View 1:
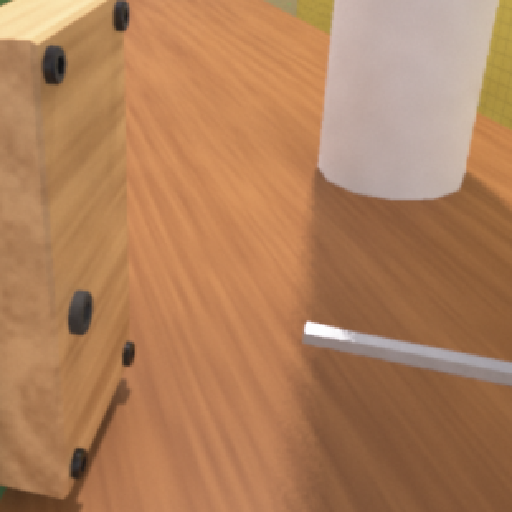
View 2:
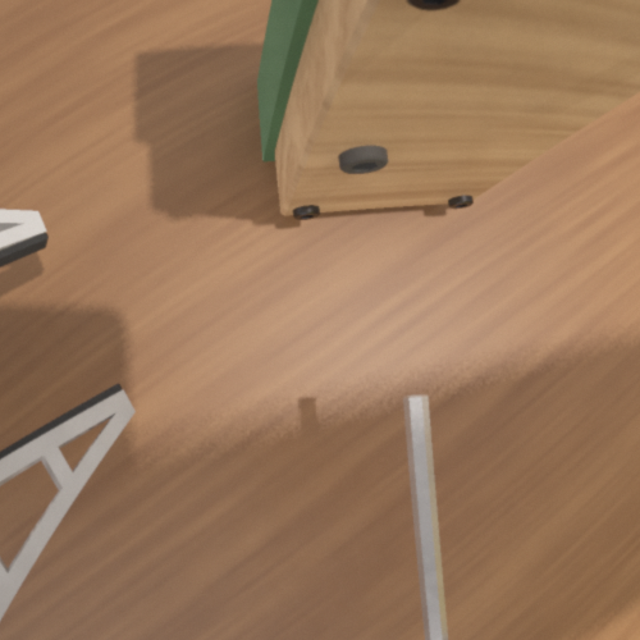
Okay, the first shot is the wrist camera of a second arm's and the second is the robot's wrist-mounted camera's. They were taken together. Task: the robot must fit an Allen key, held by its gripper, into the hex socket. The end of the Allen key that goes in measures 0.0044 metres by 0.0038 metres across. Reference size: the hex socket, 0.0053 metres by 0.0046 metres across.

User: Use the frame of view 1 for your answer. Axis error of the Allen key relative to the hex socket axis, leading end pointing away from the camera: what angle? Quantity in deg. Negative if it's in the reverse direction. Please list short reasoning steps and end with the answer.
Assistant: Leading end at [304, 333]
30 mm back along its center line: [478, 368]
If it were straight, that would be at [478, 358]
The difference has a component of 2.0 px nearer to the camera
At about 1.2 px/mm, that's 2.0 / 1.2 = 1.7 mm
Its rear end leans asin(1.7 / 30) = 3° that way, so its leading end points further from the camera
So: 3
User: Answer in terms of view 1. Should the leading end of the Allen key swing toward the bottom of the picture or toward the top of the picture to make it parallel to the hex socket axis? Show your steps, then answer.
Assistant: Leading end at [304, 333]
30 mm back along its center line: [478, 368]
If it were straight, that would be at [478, 358]
The difference has a component of 9.2 px toward the bottom of the picture
At about 5.73 px/mm, that's 9.2 / 5.73 = 1.6 mm
Its rear end leans asin(1.6 / 30) = 3° that way, so its leading end points toward the top of the picture
So: Down
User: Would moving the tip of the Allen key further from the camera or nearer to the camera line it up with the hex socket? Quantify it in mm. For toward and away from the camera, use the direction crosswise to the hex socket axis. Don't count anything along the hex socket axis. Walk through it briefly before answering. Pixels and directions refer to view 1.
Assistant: View 1: leading end at [304, 333], hex socket at [87, 313]
View 2: leading end at [415, 395], hex socket at [364, 166]
Let g be the gap along the axis, d the offset away from view 1's camera, and s the offset downward in view 1
s ≈ -2.5 mm
In view 1 it looks 41.2 mm out along the axis: 0.96 g + 0.29 d = 41.2
In view 2 it looks 3.2 mm across the axis (right is positive): 0.63 d - 0.78 s = 3.2
Solving: g = 42.3 mm, d = 2.0 mm
So: Nearer, 2.0 mm
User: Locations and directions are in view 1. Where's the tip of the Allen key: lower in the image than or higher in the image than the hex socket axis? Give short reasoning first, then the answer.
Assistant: Leading end at [304, 333], hex socket at [87, 313]
Gap along the axis ≈ 42.4 mm
Pushed straight in, it lands at [91, 302]
Its miss has a component of 12.1 px toward the top of the picture
Scale that way ≈ 4.95 px/mm
Offset = 12.1 / 4.95 = 2.4 mm
So: Higher
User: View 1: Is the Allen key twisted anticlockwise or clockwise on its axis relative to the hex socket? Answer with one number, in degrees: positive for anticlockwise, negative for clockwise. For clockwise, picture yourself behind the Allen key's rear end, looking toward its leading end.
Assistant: 19
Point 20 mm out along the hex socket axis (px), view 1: [184, 328]
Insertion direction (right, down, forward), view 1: [-0.95, -0.10, 0.29]
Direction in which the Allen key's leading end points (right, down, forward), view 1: [-0.93, -0.14, 0.35]
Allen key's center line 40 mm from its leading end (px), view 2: [433, 604]
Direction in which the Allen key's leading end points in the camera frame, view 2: [-0.08, -1.00, 0.01]
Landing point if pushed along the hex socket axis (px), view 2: [381, 164]
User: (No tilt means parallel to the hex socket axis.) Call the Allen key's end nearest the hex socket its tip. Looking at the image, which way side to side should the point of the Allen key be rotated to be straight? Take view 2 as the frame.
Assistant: Left
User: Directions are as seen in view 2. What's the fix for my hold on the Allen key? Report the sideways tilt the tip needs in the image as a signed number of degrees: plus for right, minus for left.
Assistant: -4°
